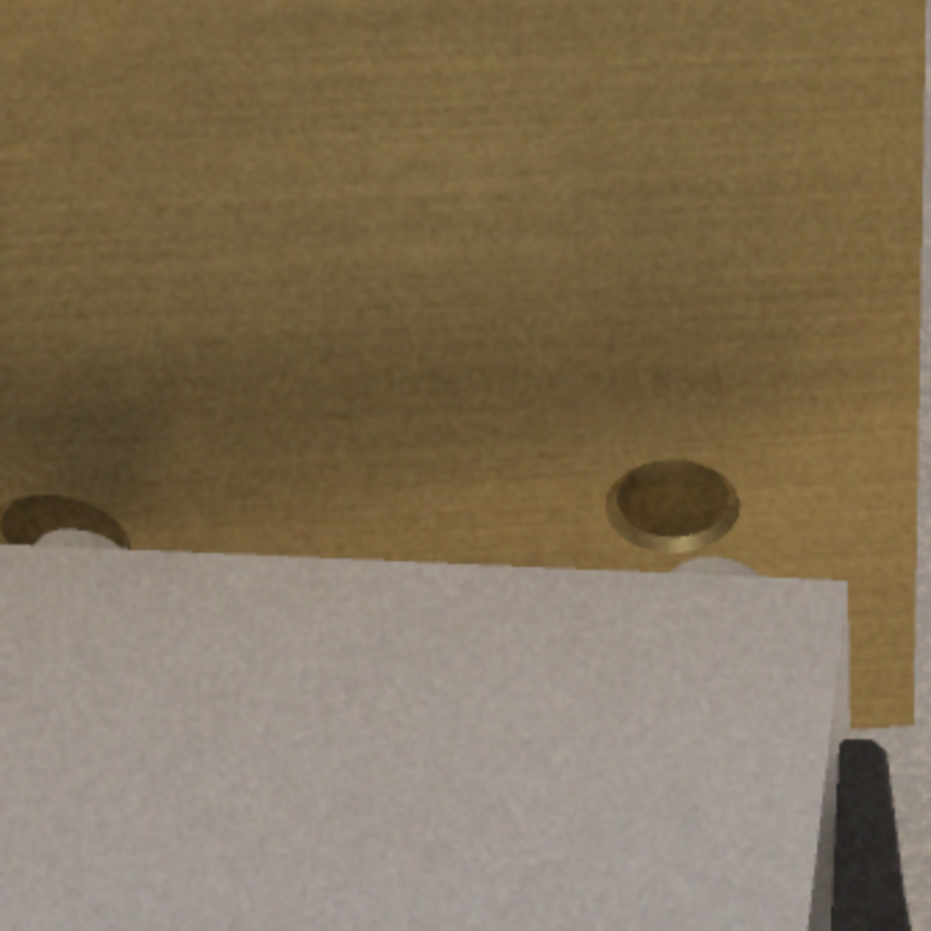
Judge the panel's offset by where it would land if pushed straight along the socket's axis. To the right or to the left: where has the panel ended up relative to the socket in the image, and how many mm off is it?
To the right, 3 mm
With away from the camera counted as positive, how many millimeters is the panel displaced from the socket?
-3 mm
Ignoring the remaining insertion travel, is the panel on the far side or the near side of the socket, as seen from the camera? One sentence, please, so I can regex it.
It is on the near side.
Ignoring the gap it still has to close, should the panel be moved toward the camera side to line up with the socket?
No
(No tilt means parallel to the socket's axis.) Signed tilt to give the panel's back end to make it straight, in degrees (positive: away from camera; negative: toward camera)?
+3°
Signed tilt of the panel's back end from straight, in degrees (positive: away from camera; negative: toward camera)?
-3°
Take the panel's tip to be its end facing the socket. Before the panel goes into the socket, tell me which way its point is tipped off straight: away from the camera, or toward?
Away
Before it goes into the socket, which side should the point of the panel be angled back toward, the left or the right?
It should be angled back toward the left.
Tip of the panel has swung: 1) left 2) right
2
